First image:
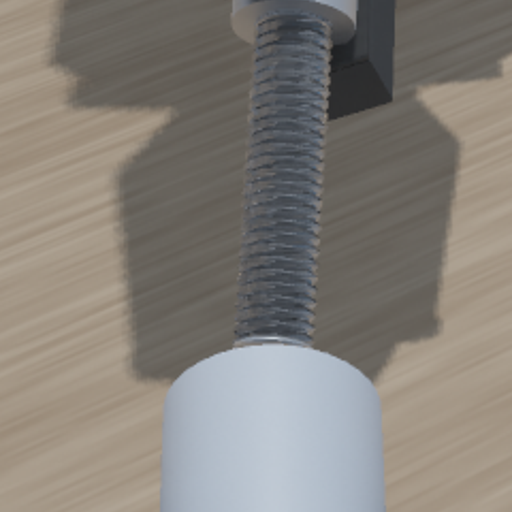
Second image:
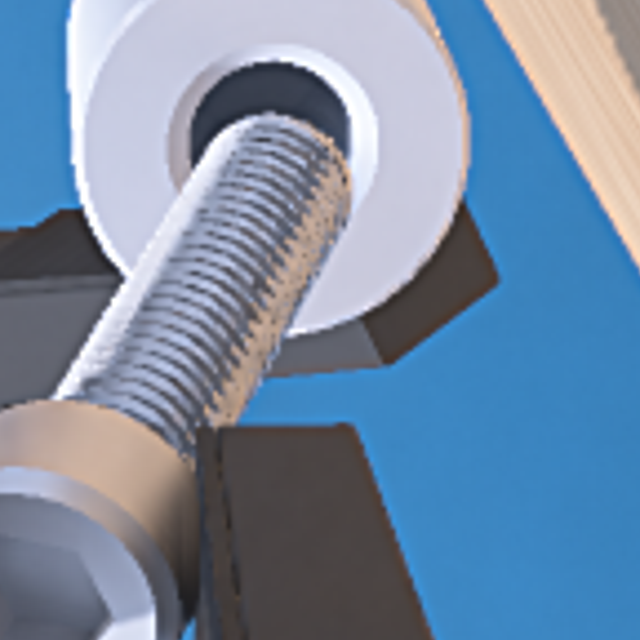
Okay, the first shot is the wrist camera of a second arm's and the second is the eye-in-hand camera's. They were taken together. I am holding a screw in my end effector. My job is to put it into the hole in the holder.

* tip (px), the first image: x=272, y=352
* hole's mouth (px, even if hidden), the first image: x=272, y=409
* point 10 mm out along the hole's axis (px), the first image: x=271, y=326
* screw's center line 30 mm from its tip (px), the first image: x=291, y=61
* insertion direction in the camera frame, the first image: [0.00, 0.83, -0.56]
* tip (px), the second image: x=280, y=181
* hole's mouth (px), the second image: x=272, y=147
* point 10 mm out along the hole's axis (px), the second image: x=284, y=195
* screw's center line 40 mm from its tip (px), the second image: x=35, y=600
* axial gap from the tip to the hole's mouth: 6.8 mm
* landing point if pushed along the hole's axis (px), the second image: x=272, y=149
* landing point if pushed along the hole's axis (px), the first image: x=273, y=409
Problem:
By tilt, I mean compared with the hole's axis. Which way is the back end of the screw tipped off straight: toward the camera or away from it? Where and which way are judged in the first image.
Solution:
The back end is tipped toward the camera.
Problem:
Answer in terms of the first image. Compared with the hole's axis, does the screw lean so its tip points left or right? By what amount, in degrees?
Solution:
left, 3.8 degrees
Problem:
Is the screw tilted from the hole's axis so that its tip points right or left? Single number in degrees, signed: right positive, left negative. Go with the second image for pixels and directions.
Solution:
18.2
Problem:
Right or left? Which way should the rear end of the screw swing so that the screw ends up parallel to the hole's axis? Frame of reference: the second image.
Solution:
right
